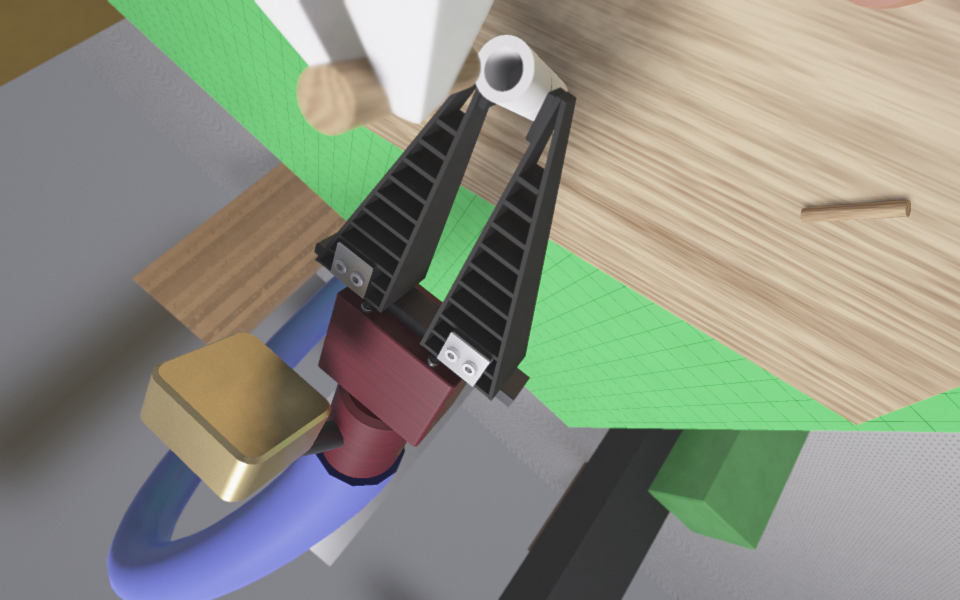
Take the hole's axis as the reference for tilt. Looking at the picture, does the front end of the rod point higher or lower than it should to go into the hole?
higher
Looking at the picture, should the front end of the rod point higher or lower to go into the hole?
lower
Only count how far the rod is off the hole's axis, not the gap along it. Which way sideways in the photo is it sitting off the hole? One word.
right
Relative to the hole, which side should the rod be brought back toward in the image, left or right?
Left
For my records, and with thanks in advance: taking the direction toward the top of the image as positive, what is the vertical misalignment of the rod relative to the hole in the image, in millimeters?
-5.2 mm
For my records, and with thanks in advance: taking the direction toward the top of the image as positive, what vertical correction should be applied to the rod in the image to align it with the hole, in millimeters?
+5.2 mm
